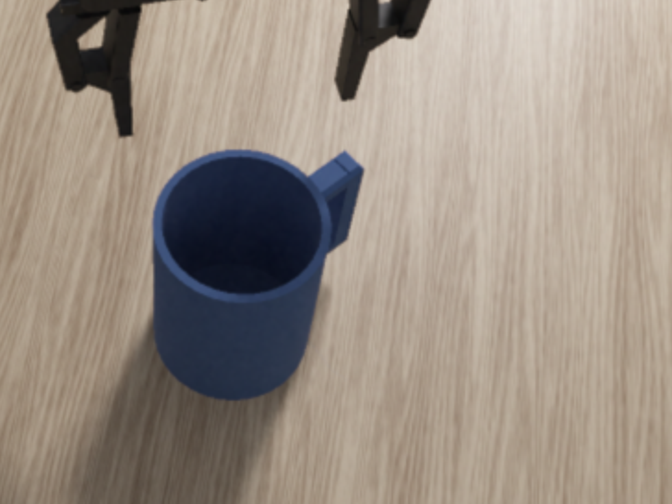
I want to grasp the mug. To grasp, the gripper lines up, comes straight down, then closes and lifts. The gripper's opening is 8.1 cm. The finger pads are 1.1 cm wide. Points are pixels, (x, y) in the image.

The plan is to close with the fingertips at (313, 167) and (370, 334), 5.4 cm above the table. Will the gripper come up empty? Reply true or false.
false
